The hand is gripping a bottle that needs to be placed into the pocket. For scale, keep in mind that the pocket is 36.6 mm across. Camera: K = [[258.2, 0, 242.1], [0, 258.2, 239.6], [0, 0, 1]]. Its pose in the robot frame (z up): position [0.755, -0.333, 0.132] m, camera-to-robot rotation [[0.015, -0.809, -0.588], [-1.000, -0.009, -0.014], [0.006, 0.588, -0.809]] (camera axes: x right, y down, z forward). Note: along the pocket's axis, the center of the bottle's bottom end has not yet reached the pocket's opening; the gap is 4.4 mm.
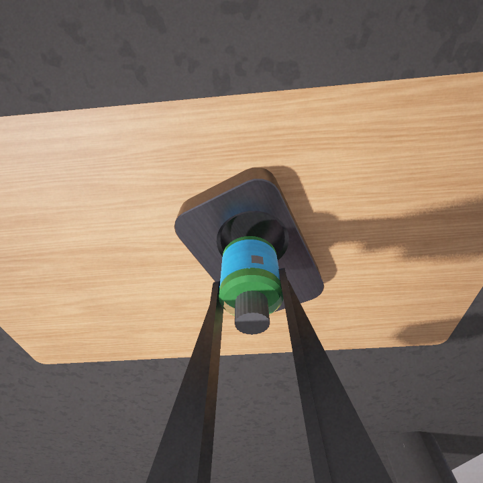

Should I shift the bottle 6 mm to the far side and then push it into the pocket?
No. That move goes the wrong way. Shift the bottle 6 mm to the near side. Then slide it straight in.
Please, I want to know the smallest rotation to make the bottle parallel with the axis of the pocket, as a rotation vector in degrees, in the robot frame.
[0, 0, 0]
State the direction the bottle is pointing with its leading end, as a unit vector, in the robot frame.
[0.00, 0.00, -1.00]
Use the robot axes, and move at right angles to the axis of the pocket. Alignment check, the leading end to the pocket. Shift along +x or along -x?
+x
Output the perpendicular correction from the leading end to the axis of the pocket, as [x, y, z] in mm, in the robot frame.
[6.2, -1.8, 0.0]
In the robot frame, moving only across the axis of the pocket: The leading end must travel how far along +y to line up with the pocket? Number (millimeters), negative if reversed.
-2
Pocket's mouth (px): (252, 242)
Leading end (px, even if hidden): (249, 255)
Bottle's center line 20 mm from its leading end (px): (250, 281)
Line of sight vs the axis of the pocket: 36.6°
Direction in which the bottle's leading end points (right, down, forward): [-0.01, -0.59, 0.81]
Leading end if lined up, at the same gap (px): (253, 247)
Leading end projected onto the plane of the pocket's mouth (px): (249, 251)
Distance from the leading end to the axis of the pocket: 6 mm
